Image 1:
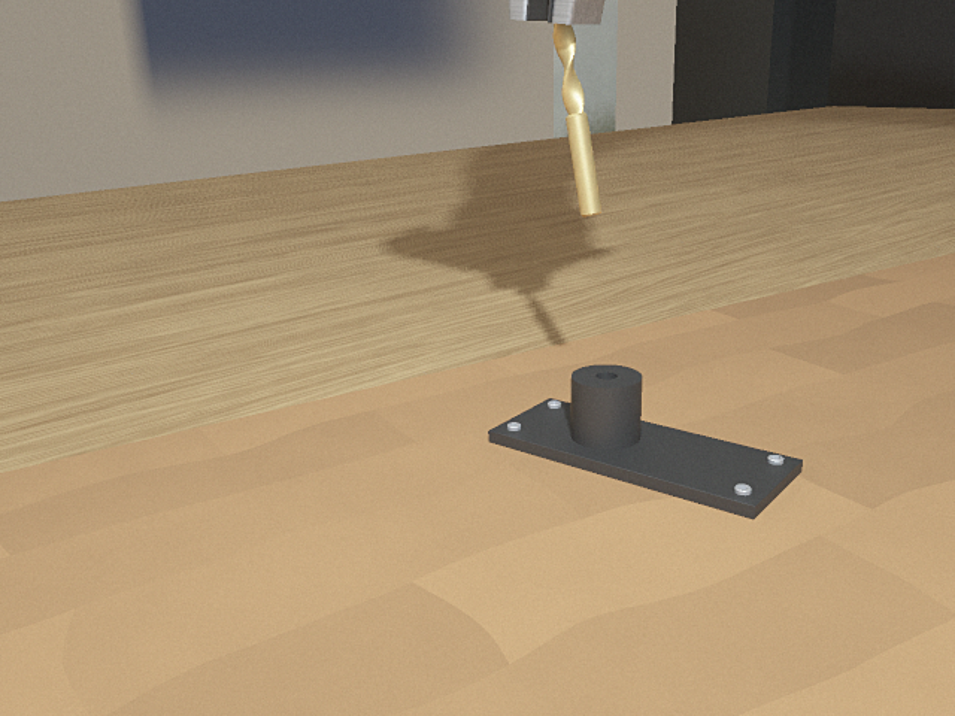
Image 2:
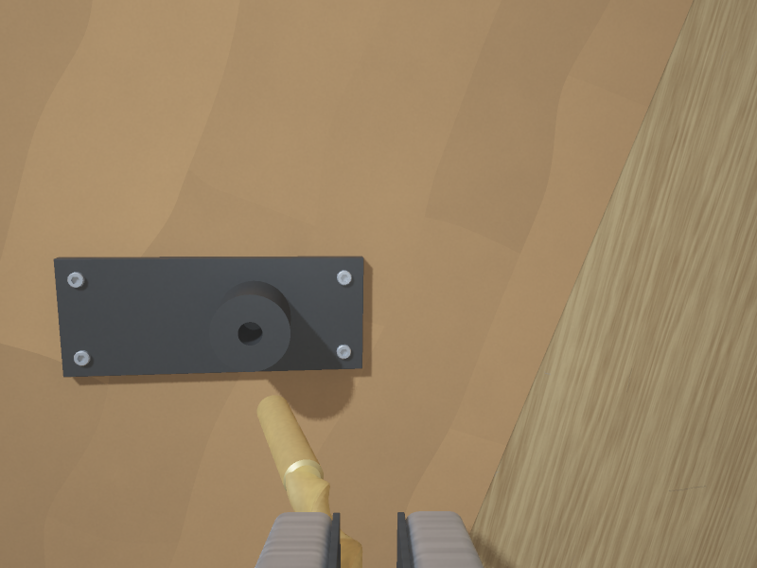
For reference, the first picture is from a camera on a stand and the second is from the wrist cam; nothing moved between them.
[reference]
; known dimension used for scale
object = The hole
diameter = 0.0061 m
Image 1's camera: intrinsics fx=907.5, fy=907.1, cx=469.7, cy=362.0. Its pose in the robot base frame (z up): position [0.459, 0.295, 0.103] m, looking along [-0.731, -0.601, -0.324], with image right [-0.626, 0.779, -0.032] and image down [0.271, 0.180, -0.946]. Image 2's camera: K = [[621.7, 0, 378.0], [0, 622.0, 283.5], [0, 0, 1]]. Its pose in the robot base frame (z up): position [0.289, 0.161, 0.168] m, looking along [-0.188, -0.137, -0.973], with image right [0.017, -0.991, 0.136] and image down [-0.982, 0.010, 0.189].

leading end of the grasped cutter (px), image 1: (591, 215)
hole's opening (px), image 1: (606, 375)
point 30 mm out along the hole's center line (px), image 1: (608, 272)
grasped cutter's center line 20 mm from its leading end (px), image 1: (580, 141)
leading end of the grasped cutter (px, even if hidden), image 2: (272, 409)
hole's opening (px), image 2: (250, 333)
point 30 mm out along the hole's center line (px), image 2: (240, 373)
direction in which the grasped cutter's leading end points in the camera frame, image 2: [-0.32, -0.18, 0.93]
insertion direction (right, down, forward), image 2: [-0.14, -0.19, 0.97]
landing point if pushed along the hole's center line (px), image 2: (277, 340)
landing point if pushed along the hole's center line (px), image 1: (589, 369)

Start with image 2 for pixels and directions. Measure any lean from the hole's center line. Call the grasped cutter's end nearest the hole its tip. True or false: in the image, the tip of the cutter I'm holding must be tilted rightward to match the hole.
True

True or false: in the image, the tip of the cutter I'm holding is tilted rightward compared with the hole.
False

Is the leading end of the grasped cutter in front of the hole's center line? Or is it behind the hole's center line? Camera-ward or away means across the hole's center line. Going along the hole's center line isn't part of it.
behind

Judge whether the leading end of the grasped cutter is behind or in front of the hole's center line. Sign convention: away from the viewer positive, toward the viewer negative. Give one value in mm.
0.8

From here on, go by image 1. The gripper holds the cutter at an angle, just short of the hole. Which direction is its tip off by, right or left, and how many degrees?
Right, 9 degrees

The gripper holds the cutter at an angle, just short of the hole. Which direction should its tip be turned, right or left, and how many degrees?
Left, 9 degrees
